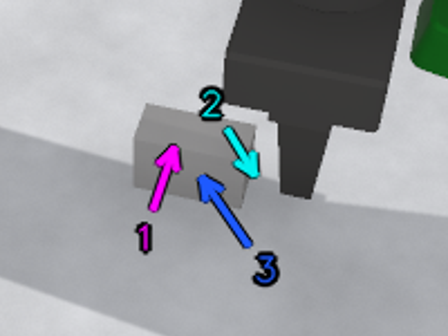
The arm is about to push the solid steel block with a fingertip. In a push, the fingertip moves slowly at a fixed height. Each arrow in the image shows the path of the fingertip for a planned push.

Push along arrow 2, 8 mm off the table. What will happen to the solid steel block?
It slides, and turns clockwise by about 30° (seen from above).
